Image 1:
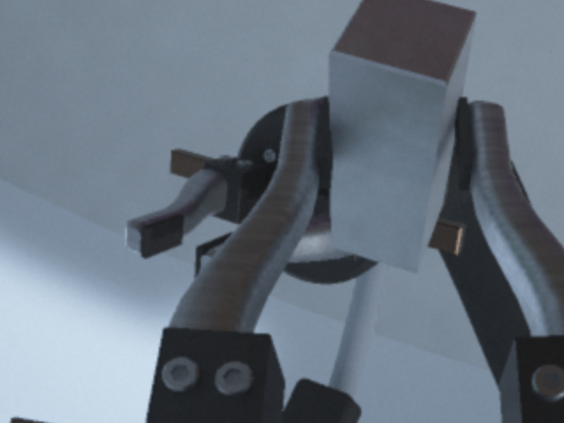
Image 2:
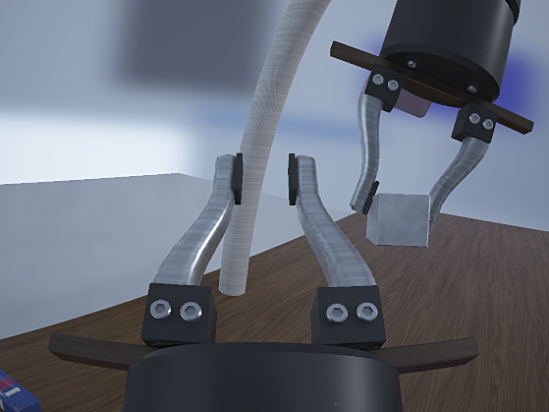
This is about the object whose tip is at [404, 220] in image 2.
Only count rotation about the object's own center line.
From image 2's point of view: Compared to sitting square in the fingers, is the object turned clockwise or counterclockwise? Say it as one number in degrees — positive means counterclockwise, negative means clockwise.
+18.0

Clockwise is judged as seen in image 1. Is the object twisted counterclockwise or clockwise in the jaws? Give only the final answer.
Clockwise
